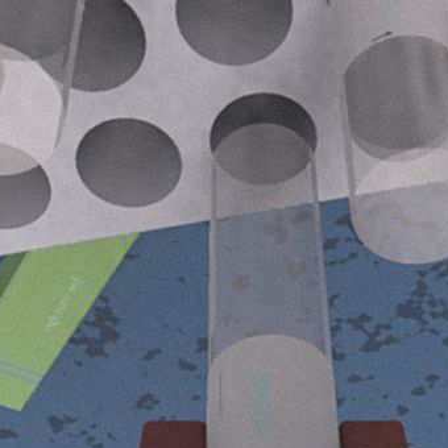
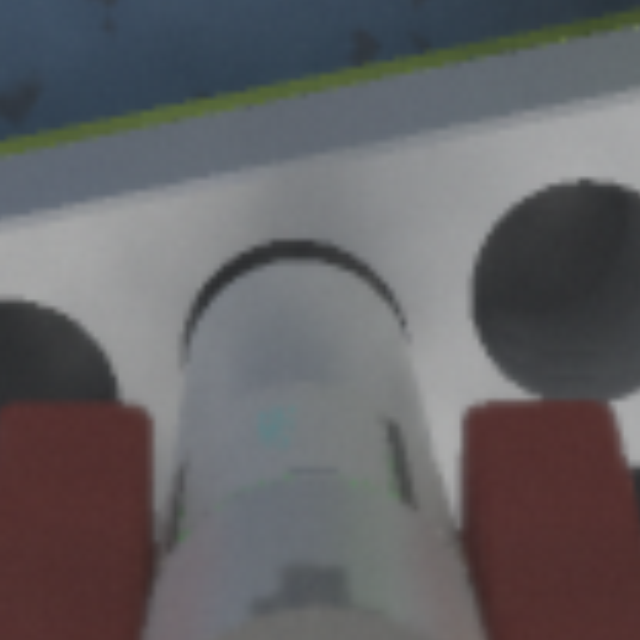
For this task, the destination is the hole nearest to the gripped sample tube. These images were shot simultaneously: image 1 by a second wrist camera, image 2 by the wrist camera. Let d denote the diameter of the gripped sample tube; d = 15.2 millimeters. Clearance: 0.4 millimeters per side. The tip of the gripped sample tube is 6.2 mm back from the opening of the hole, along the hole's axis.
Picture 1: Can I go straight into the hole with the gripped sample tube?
Yes. It's lined up and straight, so slide it straight in.
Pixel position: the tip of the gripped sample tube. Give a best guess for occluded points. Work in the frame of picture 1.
(263, 165)
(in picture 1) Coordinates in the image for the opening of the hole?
(263, 140)
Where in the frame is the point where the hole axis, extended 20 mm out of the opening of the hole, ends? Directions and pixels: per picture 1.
(265, 224)
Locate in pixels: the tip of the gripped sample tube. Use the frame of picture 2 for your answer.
(298, 368)
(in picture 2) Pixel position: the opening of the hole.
(295, 352)
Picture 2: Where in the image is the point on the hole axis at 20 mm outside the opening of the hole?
(299, 409)
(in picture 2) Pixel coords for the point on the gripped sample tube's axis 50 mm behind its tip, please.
(308, 550)
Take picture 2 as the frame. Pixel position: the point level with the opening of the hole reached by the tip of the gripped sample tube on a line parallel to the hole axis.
(297, 352)
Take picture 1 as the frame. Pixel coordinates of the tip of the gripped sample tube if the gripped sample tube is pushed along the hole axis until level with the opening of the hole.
(262, 140)
